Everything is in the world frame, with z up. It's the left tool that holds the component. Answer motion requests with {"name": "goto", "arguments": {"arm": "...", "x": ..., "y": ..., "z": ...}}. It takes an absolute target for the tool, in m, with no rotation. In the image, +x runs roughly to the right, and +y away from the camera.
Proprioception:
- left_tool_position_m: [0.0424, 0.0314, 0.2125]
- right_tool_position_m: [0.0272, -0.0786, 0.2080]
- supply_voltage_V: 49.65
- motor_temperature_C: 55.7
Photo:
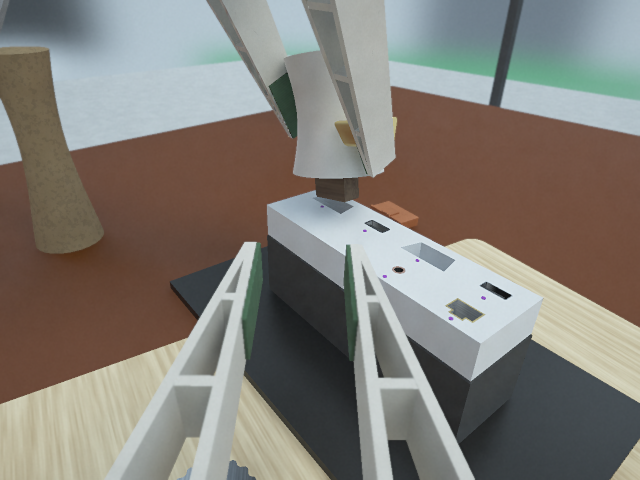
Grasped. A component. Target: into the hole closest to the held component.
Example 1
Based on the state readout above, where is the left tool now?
[0.0424, 0.0314, 0.2125]
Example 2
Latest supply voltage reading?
49.65 V
